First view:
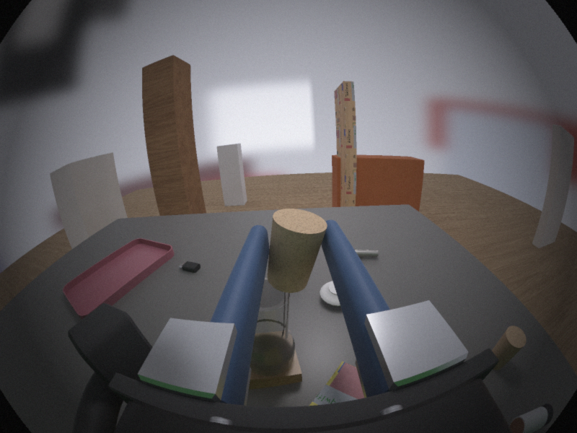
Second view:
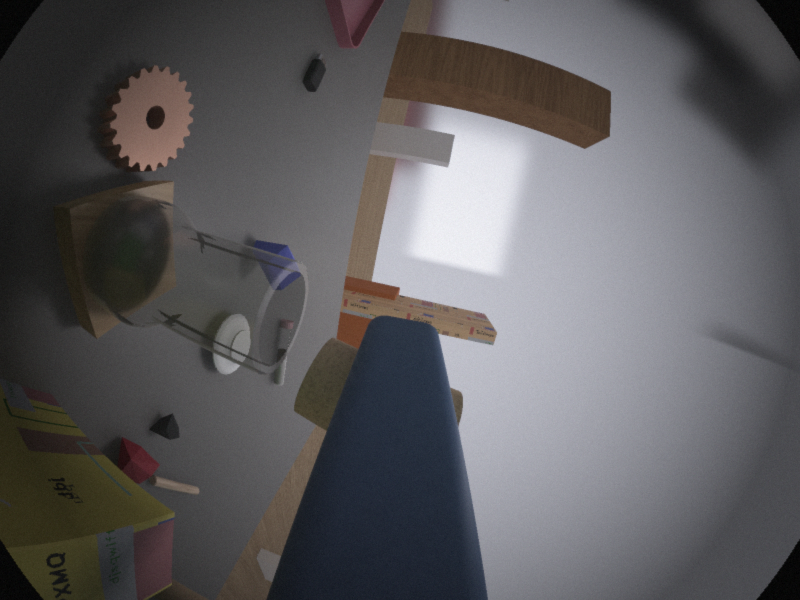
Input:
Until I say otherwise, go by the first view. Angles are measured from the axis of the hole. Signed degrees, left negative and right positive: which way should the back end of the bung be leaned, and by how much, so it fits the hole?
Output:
-7°
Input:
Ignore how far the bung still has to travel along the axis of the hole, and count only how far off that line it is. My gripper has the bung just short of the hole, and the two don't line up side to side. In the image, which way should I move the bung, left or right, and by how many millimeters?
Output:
Left, 16.4 mm
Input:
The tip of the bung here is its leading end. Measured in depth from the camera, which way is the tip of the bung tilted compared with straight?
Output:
Away from the camera
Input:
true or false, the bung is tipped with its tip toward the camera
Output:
false
